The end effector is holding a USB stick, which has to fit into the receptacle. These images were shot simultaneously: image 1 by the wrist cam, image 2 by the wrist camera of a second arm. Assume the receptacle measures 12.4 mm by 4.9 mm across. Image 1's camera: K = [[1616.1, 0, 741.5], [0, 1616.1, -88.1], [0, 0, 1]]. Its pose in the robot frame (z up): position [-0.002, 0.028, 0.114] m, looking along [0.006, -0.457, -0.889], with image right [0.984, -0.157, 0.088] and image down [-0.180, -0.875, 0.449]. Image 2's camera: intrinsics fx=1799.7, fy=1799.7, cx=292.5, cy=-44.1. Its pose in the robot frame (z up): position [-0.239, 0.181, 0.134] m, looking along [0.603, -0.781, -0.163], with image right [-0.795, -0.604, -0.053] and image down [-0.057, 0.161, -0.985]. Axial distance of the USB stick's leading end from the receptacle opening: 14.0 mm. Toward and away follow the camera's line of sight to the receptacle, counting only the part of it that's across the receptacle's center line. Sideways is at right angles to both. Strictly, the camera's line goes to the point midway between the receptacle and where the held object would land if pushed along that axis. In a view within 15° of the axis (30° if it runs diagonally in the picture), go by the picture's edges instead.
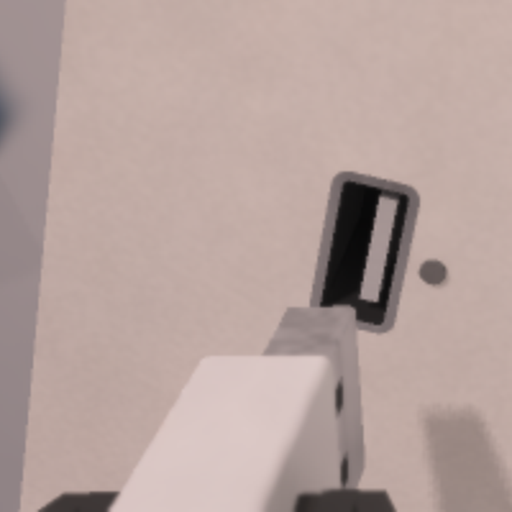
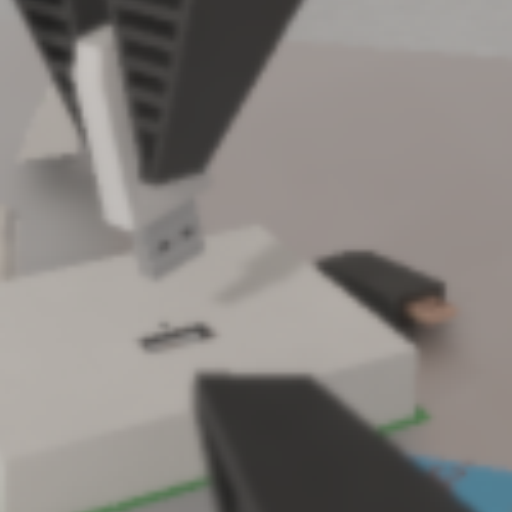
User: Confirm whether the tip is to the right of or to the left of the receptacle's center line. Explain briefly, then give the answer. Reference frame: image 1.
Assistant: Tip at [327, 387], receptacle at [363, 254]
Gap along the axis ≈ 14.0 mm
Pushed straight in, it lands at [378, 257]
Its miss has a component of 15.2 px right
Scale that way ≈ 13.63 px/mm
Offset = 15.2 / 13.63 = 1.1 mm
Answer: Right
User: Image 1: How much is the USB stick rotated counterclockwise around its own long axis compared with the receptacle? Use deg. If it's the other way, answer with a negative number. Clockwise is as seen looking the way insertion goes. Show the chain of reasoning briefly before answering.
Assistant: Across its tip, its midline runs from [293, 387] to [361, 386]
Matched to the receptacle, that would run from [293, 379] to [360, 394]
So it's rolled about 15° counterclockwise
Answer: 15
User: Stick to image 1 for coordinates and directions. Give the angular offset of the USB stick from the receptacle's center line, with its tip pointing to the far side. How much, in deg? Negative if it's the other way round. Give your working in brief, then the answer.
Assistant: Tip at [327, 387]
10 mm back along its center line: [287, 475]
If it were straight, that would be at [282, 500]
The difference has a component of 23.3 px to the near side
At about 12.23 px/mm, that's 23.3 / 12.23 = 1.9 mm
Its tail end leans asin(1.9 / 10) = 11° that way, so its tip points to the far side
Answer: 11
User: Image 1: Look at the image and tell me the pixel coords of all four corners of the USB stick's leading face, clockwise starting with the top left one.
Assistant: [286, 305], [355, 304], [366, 467], [299, 467]
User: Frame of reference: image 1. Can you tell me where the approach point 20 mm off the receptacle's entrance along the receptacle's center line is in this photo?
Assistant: [283, 449]
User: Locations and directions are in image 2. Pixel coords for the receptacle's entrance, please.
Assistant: [176, 338]
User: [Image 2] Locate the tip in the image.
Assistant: [173, 263]
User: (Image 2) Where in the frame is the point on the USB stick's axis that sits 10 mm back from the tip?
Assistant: [162, 214]
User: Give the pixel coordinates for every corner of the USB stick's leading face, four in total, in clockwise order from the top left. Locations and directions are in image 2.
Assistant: [139, 276], [190, 244], [206, 251], [155, 283]
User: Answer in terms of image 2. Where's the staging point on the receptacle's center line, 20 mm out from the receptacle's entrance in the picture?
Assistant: [176, 235]
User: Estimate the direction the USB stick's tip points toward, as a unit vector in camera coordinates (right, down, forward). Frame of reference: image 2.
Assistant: [0.16, 0.92, 0.36]
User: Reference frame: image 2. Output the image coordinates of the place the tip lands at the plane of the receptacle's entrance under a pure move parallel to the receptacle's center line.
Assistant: [173, 335]
